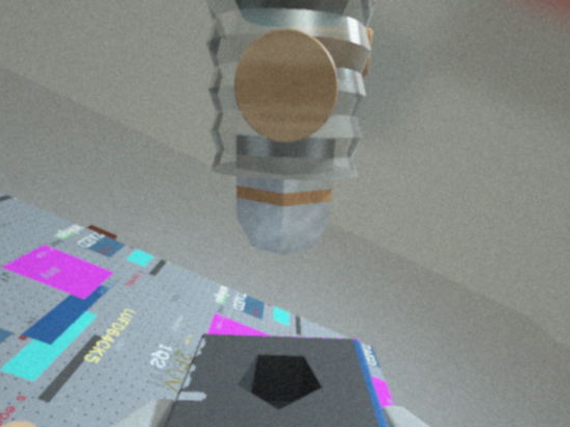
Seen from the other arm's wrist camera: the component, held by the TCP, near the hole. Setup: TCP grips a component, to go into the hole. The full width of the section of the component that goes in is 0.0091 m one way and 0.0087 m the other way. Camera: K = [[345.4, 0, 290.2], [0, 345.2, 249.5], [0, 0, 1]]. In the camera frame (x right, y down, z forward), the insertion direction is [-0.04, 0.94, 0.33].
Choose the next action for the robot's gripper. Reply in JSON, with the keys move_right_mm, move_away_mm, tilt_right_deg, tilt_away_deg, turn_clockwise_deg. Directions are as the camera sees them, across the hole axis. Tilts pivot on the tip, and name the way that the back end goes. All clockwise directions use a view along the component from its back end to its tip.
{"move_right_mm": 0.3, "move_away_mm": 0.1, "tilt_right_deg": 0, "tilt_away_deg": 0, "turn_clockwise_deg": 0}
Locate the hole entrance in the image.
[280, 376]
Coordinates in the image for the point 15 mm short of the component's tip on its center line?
[287, 89]
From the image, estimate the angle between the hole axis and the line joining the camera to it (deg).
50
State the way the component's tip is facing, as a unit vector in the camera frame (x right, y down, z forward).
[-0.04, 0.94, 0.33]
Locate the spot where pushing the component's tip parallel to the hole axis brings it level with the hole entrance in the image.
[277, 377]
